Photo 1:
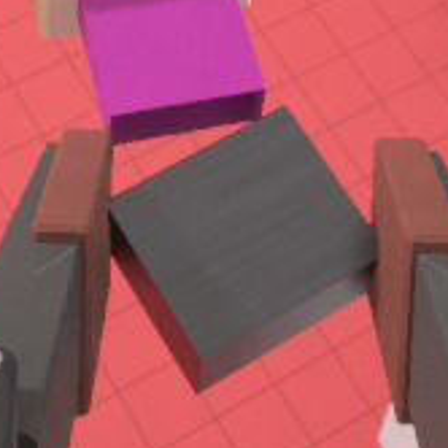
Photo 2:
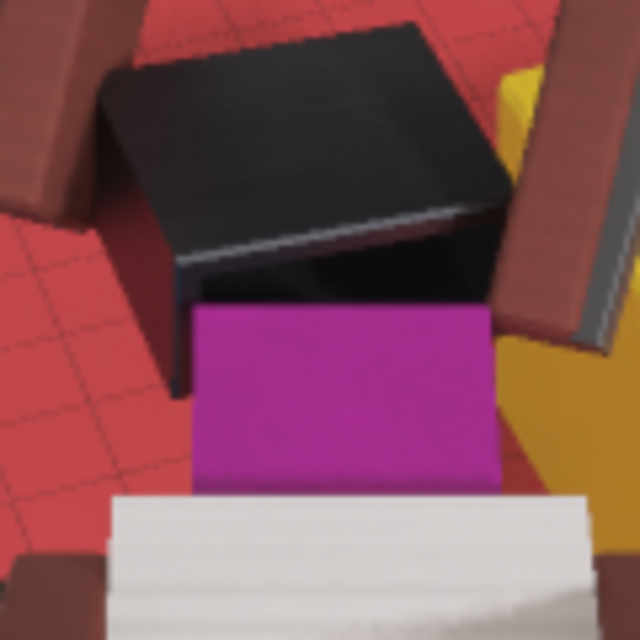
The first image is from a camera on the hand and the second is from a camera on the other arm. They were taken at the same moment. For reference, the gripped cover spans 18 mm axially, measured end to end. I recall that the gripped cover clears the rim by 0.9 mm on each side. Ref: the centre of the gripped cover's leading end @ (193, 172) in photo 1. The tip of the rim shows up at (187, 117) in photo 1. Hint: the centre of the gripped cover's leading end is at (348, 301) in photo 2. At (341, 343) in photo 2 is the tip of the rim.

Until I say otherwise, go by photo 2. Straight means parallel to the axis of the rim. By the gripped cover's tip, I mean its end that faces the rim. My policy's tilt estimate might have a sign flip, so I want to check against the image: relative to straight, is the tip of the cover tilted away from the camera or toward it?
The tip is tilted toward the camera.

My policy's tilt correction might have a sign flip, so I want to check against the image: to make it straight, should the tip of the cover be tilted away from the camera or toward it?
The tip should be tilted away from the camera.

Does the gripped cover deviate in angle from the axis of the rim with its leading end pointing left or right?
Right

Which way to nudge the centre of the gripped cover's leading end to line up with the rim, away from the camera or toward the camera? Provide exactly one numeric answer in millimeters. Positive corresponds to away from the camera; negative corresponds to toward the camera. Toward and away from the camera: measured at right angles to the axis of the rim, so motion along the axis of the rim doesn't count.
-2.0

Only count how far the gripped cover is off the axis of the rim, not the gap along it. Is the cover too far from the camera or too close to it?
Too far from the camera, by 2.0 mm.

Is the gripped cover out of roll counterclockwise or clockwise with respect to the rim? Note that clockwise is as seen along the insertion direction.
Counterclockwise

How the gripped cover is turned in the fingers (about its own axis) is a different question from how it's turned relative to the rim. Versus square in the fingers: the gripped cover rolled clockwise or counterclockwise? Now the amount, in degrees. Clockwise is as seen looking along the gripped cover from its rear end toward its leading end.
Clockwise, 3.5°

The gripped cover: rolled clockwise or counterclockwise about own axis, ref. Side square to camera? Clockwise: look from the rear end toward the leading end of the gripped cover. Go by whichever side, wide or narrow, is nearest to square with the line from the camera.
Counterclockwise
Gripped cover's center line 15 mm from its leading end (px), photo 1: (274, 297)
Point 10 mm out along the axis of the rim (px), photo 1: (211, 203)
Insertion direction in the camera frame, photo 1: [-0.25, -0.78, 0.57]
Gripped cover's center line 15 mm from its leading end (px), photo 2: (267, 147)
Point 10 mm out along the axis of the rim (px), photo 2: (338, 217)
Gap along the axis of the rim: 5.2 mm
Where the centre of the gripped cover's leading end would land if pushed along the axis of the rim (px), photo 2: (350, 368)
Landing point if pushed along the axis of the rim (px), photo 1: (181, 128)
